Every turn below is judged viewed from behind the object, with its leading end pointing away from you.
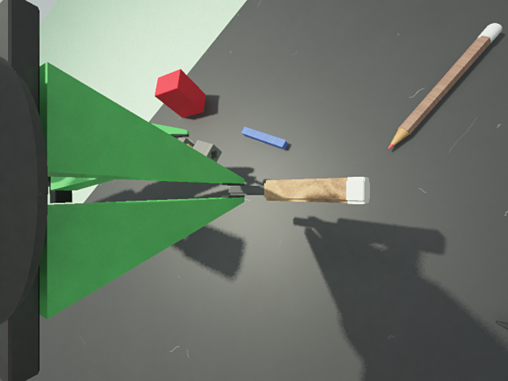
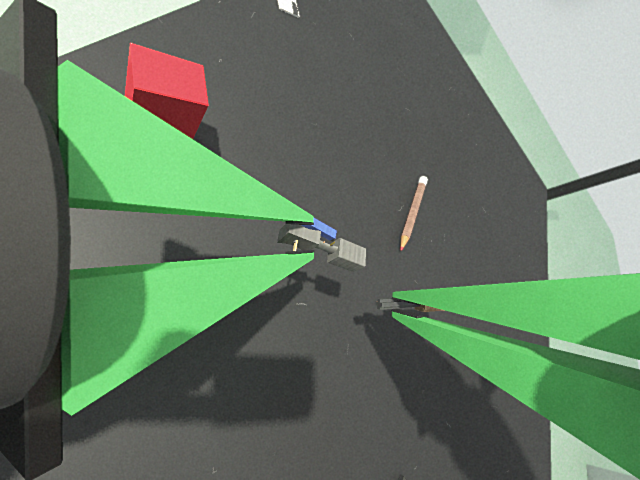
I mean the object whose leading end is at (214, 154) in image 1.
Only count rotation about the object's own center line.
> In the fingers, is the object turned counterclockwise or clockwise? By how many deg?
23° counterclockwise
